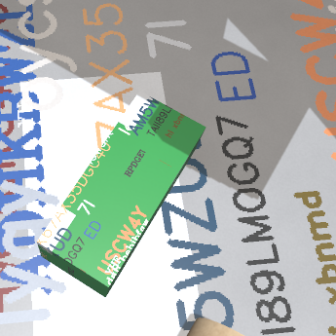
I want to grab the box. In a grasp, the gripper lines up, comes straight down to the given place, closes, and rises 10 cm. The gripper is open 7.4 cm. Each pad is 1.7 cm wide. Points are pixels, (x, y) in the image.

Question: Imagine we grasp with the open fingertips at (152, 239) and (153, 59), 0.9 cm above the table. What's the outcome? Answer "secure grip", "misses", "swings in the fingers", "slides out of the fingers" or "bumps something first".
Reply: bumps something first
